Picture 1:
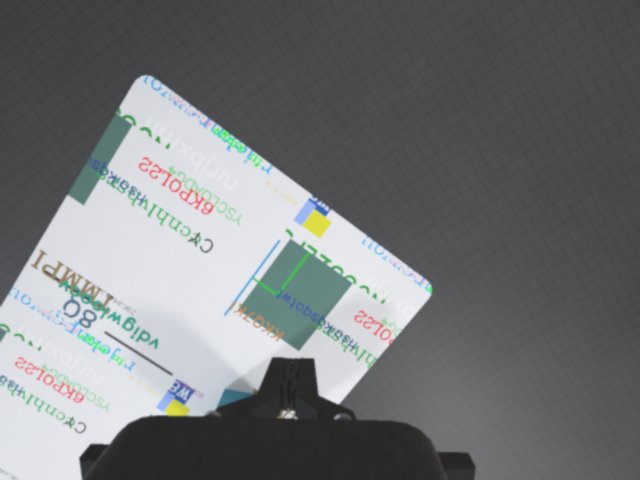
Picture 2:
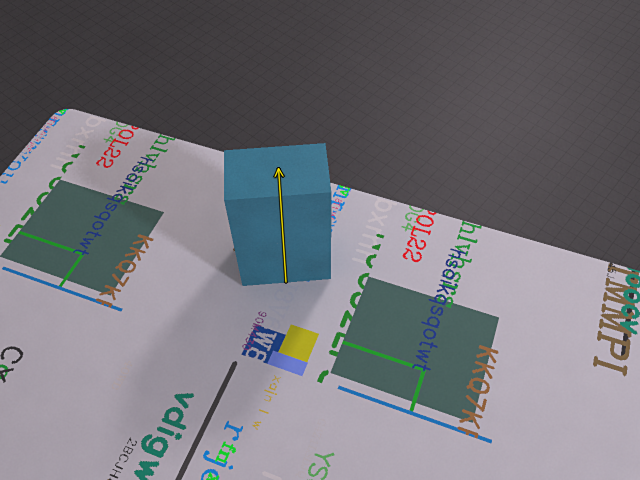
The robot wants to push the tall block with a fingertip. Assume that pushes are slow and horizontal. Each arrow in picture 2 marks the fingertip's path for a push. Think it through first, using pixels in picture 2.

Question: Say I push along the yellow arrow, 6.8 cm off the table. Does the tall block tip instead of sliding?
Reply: Center of mass: (281, 219)
Path: (285, 282) to (278, 168)
The push is 6.8 cm up, and the edge of the base is 1.6 cm past the center of mass.
Tipping takes table friction over about 0.2, and most tables have more.
Answer: Yes.
